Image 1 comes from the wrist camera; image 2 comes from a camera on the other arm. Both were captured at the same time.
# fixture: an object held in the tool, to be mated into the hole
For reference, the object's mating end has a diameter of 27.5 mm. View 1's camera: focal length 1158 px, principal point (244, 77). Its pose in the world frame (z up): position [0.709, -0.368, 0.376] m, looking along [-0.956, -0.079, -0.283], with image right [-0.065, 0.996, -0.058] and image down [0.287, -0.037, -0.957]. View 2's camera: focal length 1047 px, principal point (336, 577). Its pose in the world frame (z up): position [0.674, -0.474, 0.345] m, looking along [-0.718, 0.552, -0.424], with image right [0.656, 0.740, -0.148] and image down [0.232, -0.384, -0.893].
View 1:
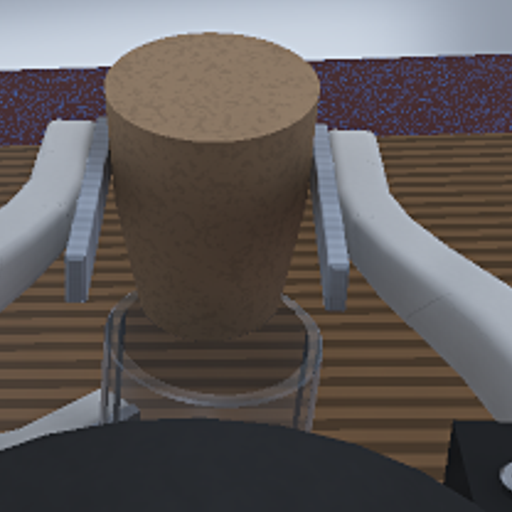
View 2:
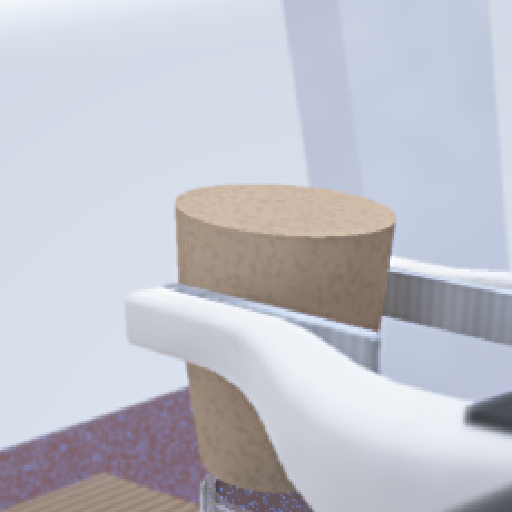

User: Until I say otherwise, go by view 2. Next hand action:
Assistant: Tilt the object's tail end 8° away from the viewer, pivoting on its leading end. Shift the object 5.6 mm to the right and 4.3 mm toward the viewer. Then push it straight in.
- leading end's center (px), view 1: (210, 291)
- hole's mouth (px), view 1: (214, 332)
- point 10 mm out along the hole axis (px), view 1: (220, 274)
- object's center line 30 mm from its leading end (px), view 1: (211, 123)
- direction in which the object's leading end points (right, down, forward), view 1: [-0.02, 0.86, 0.50]
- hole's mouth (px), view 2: (310, 485)
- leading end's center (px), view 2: (273, 459)
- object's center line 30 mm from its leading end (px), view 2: (283, 257)
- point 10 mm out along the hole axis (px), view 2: (312, 419)
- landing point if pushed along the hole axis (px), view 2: (273, 475)
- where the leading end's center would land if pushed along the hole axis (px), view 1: (208, 305)
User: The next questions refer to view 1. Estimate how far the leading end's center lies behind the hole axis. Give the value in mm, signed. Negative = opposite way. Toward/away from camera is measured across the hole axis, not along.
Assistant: 6.9
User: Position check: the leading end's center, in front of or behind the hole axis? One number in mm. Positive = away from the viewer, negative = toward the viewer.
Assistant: 6.9
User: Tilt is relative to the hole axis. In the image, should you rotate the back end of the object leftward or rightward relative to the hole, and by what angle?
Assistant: Rightward, 4°
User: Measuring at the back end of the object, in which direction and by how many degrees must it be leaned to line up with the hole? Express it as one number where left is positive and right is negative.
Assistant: -4°
